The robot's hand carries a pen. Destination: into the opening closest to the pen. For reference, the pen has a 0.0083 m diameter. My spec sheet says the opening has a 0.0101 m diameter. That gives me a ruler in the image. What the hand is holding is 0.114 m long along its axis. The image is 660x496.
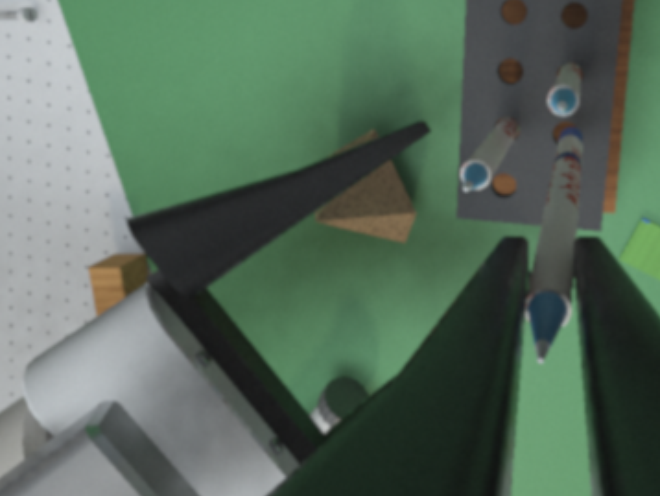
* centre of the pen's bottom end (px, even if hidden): [571, 137]
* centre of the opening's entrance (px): [565, 134]
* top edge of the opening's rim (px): [565, 121]
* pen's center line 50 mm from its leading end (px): [563, 192]
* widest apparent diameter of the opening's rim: 26 px
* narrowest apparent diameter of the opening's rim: 26 px
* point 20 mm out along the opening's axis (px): [563, 147]
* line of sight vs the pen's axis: 17 degrees
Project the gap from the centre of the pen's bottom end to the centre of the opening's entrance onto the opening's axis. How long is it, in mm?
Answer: Can't tell exactly when looking along the axis: probably 0 to 16 mm. A side view would help.
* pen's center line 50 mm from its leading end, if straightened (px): [566, 179]
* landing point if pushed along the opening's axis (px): [572, 130]
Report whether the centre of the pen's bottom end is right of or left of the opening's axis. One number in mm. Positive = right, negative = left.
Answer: 2.7
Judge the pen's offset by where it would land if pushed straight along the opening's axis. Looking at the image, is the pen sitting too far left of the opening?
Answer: No
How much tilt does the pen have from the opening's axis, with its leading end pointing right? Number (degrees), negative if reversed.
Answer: 1
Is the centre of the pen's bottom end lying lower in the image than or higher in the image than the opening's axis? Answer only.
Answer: higher
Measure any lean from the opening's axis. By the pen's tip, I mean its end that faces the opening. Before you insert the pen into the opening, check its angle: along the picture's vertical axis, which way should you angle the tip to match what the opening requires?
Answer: Down
